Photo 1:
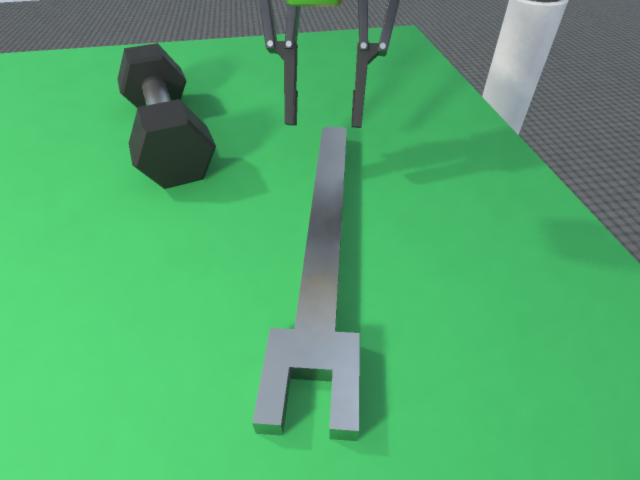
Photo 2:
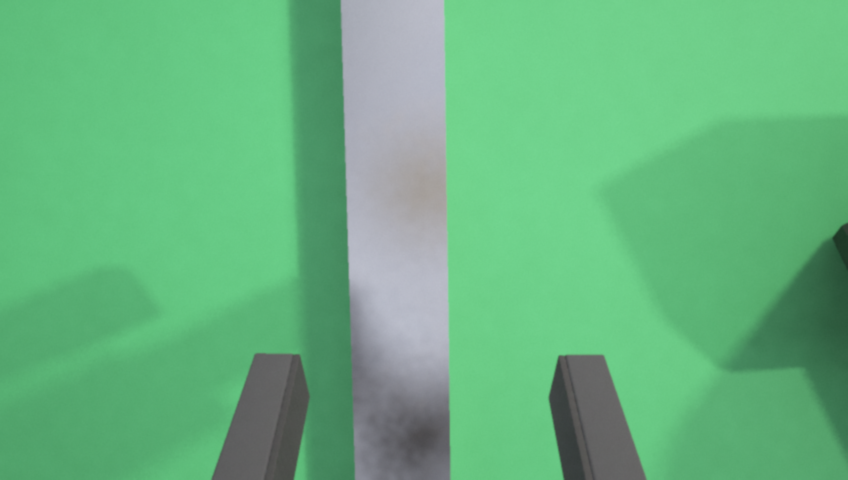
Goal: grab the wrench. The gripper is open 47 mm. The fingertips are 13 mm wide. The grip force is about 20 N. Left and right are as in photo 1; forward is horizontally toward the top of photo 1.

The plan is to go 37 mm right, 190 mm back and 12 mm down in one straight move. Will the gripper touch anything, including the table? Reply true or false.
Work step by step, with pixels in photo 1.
Path of the gripper's tip: (323, 125) to (394, 327)
Height above the table: 45 mm to 33 mm
Nothing is in the way.
Answer: false
